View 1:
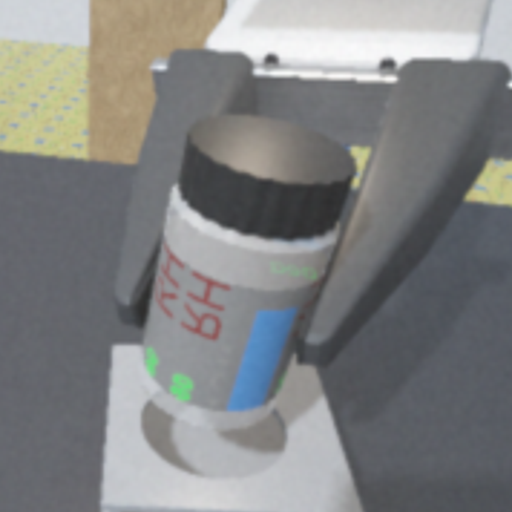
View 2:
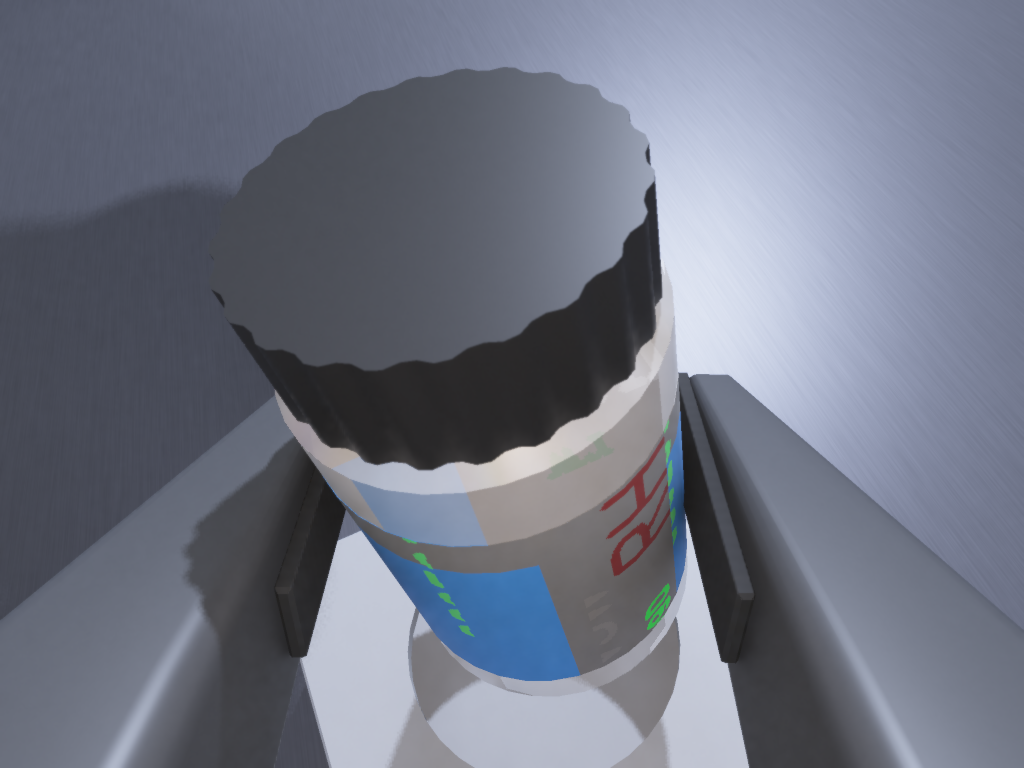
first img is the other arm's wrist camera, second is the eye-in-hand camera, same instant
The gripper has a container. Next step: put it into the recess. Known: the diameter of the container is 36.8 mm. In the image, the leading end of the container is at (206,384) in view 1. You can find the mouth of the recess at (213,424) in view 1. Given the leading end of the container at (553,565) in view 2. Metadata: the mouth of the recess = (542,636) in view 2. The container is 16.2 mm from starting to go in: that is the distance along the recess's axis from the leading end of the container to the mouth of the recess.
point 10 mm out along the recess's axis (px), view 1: (218,397)
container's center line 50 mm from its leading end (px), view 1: (253,214)
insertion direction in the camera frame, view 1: [-0.05, 0.80, 0.60]
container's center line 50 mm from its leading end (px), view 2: (470,326)
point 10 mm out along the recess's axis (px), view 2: (536,610)
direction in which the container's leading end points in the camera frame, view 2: [0.19, 0.62, 0.76]
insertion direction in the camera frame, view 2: [0.10, 0.63, 0.77]
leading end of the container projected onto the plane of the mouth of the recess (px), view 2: (560,611)
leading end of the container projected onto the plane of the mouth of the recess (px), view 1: (199,429)
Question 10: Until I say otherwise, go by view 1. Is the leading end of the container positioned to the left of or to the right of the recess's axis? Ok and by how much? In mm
left, 4 mm
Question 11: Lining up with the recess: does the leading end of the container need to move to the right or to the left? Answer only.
right
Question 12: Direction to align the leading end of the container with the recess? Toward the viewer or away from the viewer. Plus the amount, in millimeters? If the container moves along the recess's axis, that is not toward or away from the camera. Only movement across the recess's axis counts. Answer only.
away, 3 mm
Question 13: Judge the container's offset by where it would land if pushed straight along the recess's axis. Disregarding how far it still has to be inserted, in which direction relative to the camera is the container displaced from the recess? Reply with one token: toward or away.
toward
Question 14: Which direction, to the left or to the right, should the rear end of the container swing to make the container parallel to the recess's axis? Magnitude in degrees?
left, 5°
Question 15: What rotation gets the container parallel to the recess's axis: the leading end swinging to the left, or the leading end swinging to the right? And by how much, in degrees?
right, 5°
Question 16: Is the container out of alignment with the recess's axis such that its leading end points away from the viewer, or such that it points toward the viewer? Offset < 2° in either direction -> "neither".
neither
